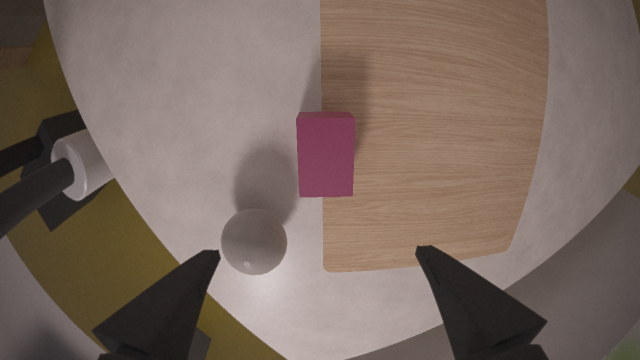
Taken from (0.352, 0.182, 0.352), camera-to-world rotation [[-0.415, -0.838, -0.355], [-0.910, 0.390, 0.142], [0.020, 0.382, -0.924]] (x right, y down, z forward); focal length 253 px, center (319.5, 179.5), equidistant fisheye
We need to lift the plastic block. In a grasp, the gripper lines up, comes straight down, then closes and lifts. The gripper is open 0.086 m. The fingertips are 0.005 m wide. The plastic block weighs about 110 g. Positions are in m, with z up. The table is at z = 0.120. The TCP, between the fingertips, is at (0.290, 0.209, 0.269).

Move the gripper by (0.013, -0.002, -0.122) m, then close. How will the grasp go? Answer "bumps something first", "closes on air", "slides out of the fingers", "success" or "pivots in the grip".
success

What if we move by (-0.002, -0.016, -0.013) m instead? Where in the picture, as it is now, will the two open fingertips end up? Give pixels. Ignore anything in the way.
(257, 230) and (436, 224)

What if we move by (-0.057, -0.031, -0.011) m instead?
(333, 296) and (470, 280)
